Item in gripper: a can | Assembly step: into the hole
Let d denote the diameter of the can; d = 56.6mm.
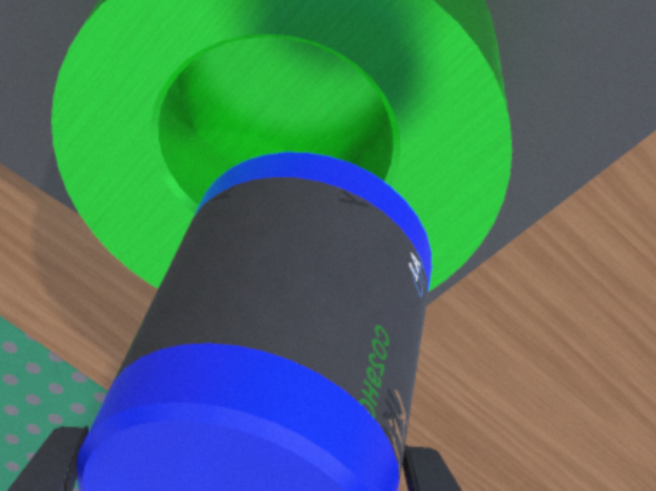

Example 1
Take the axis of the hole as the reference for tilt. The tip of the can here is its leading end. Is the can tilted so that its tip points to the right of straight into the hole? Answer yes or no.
yes
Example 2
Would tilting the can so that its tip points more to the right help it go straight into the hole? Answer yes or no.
no
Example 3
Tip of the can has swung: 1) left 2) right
2
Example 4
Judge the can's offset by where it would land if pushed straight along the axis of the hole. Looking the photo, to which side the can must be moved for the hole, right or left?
Left
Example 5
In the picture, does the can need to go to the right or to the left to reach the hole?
It needs to go to the left.
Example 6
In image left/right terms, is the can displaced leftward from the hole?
No
